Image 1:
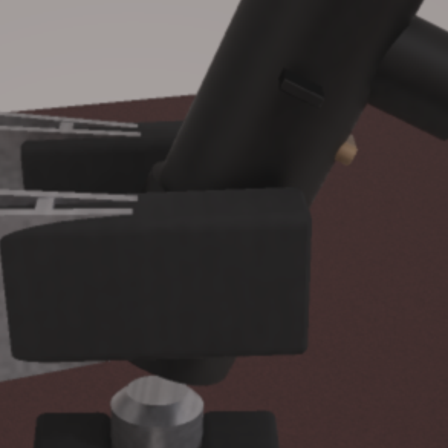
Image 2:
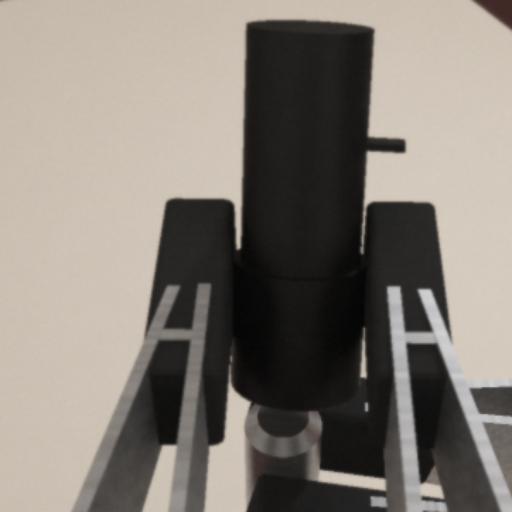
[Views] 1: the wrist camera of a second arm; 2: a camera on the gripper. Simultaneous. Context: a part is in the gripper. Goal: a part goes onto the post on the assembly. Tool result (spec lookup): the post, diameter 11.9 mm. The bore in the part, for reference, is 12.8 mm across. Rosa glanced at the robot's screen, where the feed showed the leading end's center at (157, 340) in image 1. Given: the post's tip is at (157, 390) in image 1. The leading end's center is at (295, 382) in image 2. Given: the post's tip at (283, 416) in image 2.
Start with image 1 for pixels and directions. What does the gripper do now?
Swing the part's rear end 24° left, pivoting on its leading end. Shift the part 1.7 mm to the far side. Then push it straight on.
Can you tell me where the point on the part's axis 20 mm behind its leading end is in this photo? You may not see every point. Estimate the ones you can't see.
(230, 197)
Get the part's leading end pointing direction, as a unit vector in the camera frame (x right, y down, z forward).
[-0.40, 0.78, 0.47]
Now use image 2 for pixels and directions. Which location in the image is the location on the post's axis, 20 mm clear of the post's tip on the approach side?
(285, 324)
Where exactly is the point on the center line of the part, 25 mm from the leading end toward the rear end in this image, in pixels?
(302, 218)
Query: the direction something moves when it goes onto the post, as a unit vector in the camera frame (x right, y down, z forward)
[-0.03, 0.76, 0.65]
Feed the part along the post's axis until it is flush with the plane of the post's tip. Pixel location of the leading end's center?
(294, 417)
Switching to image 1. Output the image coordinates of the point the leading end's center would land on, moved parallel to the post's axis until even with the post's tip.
(157, 396)
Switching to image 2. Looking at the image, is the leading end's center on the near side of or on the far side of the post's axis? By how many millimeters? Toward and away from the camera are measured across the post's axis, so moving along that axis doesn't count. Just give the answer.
0.0 mm
